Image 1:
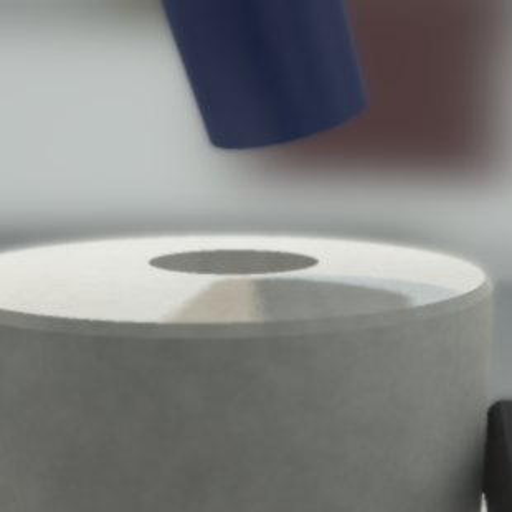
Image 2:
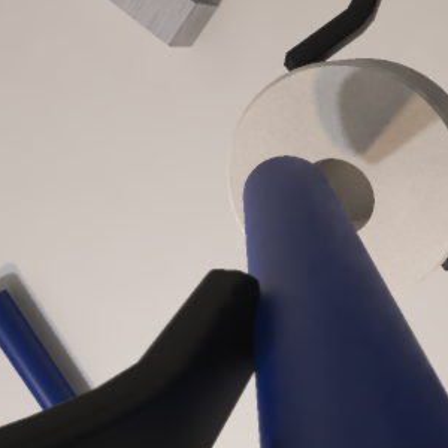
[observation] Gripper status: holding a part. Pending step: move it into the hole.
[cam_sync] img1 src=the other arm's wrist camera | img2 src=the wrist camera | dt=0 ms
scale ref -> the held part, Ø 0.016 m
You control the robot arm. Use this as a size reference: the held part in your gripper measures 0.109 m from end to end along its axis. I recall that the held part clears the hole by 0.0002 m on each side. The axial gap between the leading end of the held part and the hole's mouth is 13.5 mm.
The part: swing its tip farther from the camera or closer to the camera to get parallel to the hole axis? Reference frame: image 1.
Closer

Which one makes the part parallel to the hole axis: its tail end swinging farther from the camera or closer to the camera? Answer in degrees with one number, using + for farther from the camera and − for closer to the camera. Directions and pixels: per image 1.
14

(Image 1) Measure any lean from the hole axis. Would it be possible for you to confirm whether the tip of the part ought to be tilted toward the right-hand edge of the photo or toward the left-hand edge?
It ought to be tilted toward the left-hand edge.

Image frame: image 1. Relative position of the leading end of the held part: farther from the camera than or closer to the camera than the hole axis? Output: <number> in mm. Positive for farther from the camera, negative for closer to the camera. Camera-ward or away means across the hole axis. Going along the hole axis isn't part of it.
1.7

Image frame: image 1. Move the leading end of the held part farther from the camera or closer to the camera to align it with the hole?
Closer
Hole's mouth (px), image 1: [235, 261]
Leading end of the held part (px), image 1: [288, 119]
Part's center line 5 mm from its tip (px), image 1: [273, 67]
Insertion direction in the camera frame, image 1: [-0.03, 0.95, 0.30]
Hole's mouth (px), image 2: [334, 198]
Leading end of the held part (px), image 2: [288, 197]
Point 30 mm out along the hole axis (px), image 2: [289, 232]
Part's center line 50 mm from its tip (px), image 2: [313, 279]
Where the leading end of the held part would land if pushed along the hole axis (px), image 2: [308, 184]
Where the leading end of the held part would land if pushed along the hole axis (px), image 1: [291, 258]
